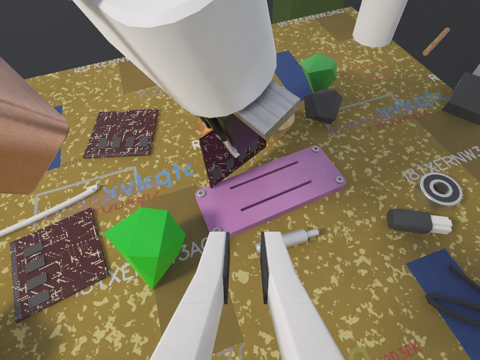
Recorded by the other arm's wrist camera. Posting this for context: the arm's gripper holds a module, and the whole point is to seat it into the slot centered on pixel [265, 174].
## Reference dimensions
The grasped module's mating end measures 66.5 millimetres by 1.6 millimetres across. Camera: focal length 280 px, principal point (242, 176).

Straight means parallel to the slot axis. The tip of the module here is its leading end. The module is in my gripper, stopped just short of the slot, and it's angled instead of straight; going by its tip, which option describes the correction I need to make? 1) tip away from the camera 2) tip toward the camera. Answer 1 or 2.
2

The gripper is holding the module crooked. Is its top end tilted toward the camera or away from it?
toward

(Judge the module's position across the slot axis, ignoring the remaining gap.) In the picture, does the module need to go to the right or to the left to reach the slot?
It needs to go to the right.

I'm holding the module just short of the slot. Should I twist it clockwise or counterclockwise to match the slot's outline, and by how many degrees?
Clockwise, 18.2 degrees.

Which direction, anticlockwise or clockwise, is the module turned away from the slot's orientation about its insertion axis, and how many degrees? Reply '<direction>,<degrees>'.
anticlockwise,18.2

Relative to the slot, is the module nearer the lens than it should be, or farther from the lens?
Farther

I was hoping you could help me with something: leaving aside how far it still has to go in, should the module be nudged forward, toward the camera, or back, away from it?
forward

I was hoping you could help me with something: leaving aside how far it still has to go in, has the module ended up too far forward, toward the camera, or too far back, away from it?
back
